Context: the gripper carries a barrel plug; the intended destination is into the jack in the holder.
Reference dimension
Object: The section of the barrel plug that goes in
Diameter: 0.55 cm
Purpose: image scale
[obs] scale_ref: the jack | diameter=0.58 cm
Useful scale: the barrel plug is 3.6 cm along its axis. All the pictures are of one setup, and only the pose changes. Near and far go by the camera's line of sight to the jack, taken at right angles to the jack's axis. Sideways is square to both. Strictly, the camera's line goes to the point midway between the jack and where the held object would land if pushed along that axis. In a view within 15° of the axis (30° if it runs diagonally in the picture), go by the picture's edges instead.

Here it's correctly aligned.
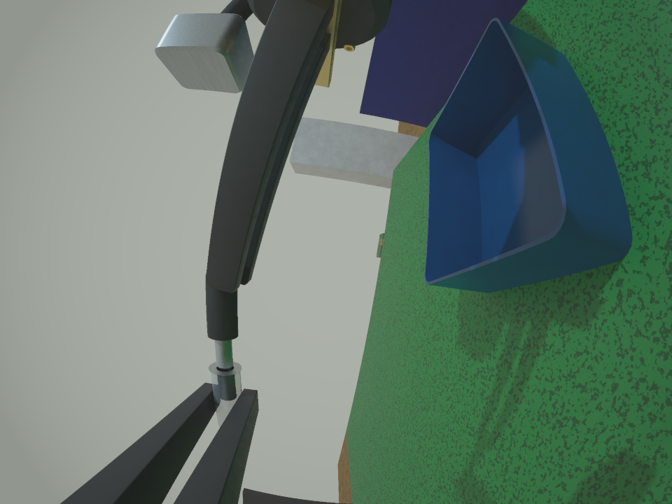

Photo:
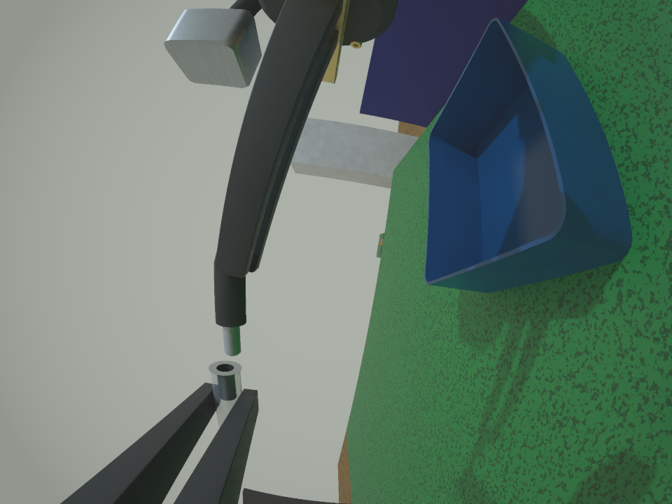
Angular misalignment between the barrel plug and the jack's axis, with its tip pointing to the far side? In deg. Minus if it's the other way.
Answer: 2
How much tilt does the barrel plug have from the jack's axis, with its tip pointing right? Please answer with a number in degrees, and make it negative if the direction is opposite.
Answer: 1
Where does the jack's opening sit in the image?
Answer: [225, 367]
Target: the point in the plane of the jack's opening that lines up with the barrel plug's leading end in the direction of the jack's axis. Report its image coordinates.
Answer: [233, 365]
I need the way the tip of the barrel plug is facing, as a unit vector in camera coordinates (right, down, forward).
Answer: [-0.05, 1.00, 0.07]
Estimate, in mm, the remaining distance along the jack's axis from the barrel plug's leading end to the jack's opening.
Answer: 4.3 mm

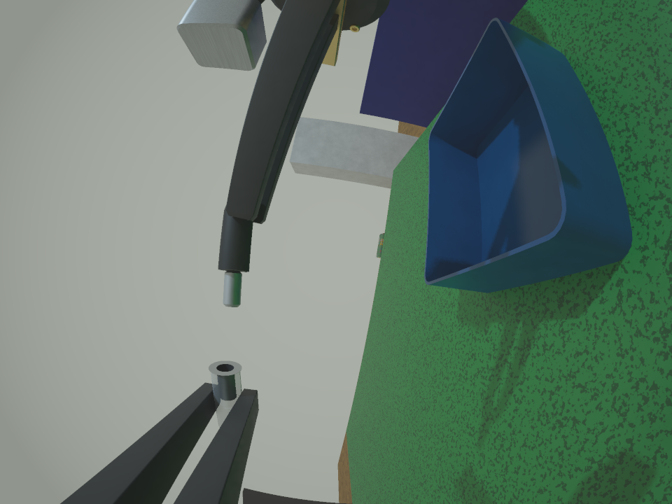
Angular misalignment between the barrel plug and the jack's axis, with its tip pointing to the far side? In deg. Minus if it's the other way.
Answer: -10
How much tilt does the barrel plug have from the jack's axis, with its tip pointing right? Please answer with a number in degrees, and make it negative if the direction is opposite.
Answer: -3
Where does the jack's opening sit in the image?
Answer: [225, 367]
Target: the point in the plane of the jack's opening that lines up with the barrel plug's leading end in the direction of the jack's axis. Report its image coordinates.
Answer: [234, 367]
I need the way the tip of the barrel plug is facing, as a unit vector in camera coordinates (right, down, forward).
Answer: [-0.04, 0.99, -0.15]
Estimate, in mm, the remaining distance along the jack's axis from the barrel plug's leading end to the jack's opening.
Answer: 20.4 mm

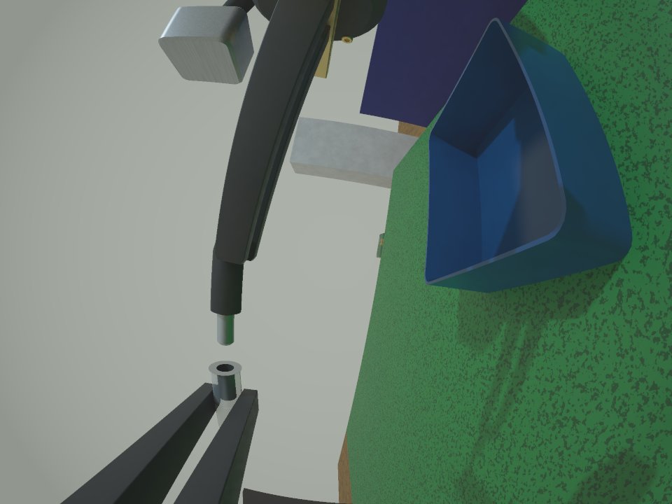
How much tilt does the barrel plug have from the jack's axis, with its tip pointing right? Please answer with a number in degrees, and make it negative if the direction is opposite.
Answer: -3
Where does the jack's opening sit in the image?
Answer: [225, 367]
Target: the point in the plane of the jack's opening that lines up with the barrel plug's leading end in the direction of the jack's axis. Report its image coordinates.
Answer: [227, 365]
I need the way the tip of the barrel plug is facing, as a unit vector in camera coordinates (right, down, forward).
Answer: [-0.10, 0.99, 0.03]
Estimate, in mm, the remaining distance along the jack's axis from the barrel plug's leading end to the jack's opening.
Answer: 7.9 mm

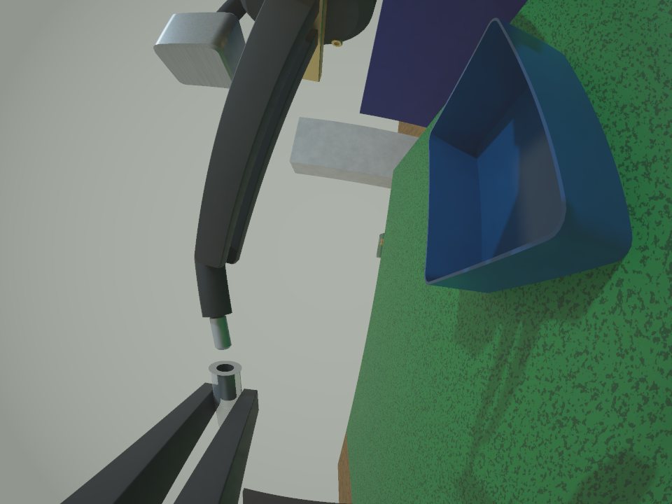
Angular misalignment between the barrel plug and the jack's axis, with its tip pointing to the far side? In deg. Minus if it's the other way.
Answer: -9
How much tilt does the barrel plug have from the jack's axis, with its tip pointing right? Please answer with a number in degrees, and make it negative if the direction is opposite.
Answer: 8
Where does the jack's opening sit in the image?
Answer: [225, 367]
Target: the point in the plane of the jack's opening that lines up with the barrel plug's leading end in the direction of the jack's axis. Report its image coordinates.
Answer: [225, 366]
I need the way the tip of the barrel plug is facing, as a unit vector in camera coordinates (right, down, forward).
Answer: [0.15, 0.99, -0.06]
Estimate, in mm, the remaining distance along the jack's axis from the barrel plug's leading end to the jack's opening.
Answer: 6.4 mm

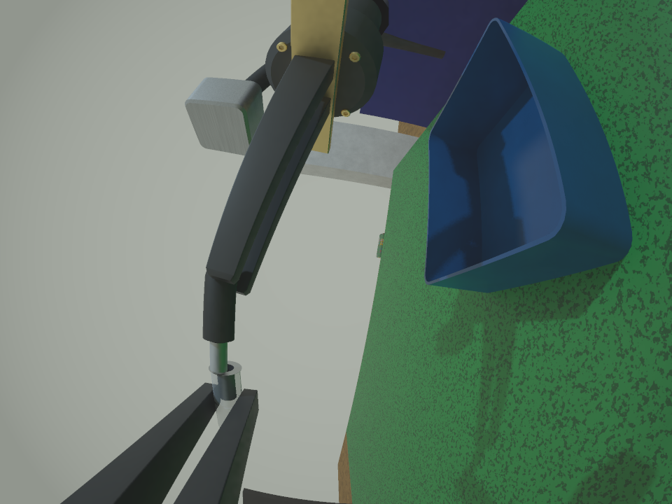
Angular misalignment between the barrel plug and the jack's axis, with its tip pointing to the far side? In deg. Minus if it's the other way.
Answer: -5
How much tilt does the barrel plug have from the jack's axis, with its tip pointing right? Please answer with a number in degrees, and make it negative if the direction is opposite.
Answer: -4
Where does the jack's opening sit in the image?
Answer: [225, 367]
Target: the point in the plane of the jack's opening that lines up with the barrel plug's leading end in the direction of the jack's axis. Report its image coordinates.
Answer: [219, 373]
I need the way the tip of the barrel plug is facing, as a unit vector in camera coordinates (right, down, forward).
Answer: [-0.07, 0.99, -0.08]
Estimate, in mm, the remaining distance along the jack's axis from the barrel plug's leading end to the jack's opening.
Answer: 0.4 mm

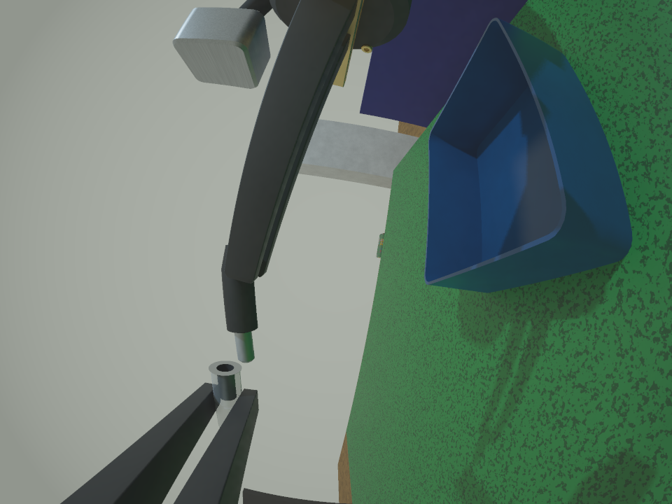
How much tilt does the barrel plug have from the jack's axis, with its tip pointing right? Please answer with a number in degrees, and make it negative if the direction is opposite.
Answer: 5
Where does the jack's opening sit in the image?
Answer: [225, 367]
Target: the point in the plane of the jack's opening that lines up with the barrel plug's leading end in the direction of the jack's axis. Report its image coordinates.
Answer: [247, 368]
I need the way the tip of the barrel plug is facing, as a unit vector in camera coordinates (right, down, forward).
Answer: [0.04, 1.00, 0.04]
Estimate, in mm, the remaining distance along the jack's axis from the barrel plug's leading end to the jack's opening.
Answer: 2.9 mm

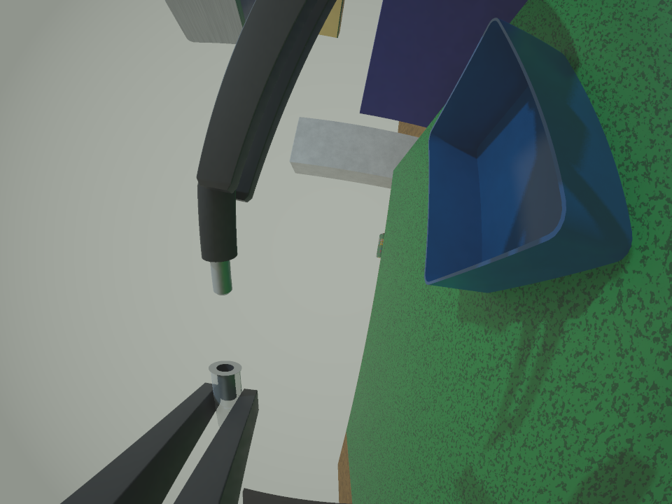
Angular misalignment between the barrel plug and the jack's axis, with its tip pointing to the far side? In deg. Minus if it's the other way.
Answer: 17
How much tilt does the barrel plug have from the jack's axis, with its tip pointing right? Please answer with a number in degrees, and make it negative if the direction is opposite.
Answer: 6
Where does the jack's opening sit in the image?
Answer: [225, 367]
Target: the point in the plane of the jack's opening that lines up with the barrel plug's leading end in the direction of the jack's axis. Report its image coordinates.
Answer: [227, 375]
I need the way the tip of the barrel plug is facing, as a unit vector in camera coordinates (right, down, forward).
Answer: [-0.07, 0.94, 0.34]
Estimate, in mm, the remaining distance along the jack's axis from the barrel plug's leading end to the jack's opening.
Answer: 26.0 mm
